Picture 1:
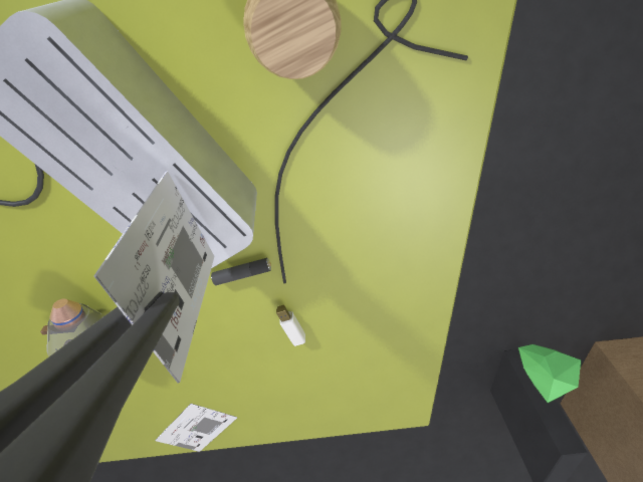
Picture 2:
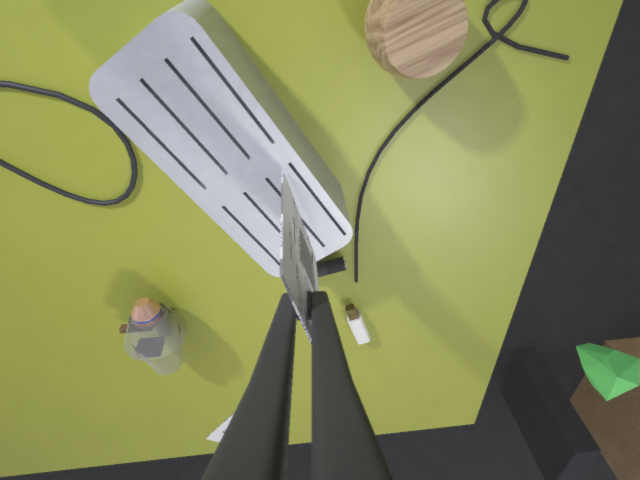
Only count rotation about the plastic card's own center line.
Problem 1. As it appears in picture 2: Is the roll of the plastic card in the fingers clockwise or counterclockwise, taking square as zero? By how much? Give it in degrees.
15 degrees counterclockwise
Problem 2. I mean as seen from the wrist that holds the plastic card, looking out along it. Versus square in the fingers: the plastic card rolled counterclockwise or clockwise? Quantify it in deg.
15 degrees counterclockwise
